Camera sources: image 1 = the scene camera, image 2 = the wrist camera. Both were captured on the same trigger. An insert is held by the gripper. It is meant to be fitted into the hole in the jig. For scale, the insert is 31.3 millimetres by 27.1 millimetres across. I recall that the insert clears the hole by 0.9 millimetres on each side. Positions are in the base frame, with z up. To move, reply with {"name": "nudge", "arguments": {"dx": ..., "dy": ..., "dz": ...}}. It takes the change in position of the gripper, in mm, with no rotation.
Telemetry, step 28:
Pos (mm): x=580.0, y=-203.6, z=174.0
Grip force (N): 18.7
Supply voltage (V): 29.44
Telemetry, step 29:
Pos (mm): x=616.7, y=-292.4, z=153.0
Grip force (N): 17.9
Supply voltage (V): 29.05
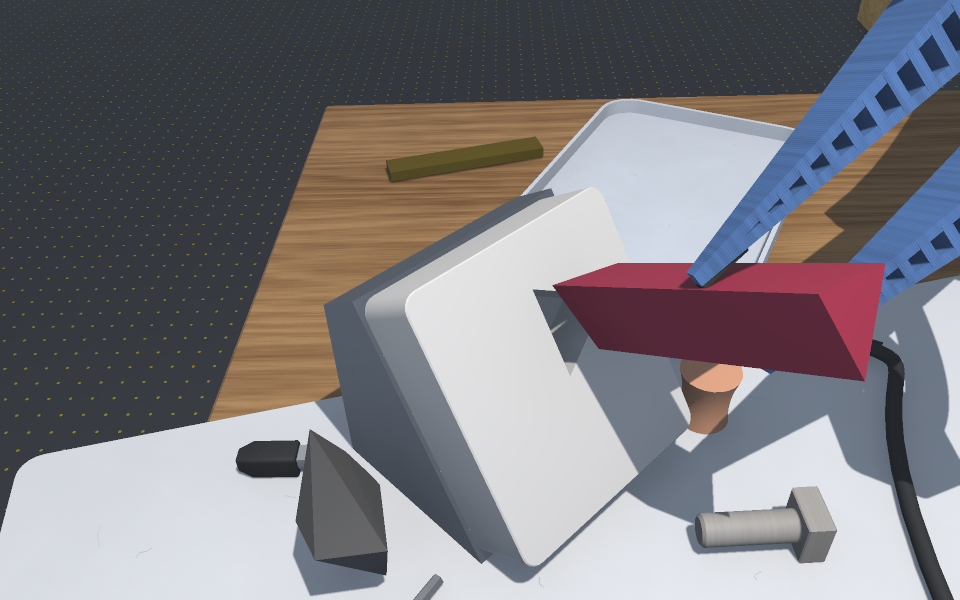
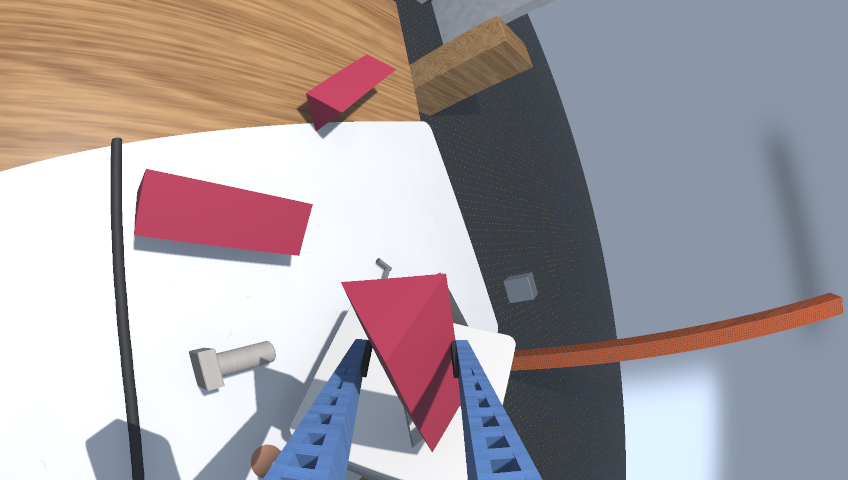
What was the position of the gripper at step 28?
x=580.0, y=-203.6, z=174.0
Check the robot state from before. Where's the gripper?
x=616.7, y=-292.4, z=153.0
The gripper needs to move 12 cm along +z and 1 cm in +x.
{"name": "nudge", "arguments": {"dx": 10.0, "dy": 0.0, "dz": 120.0}}
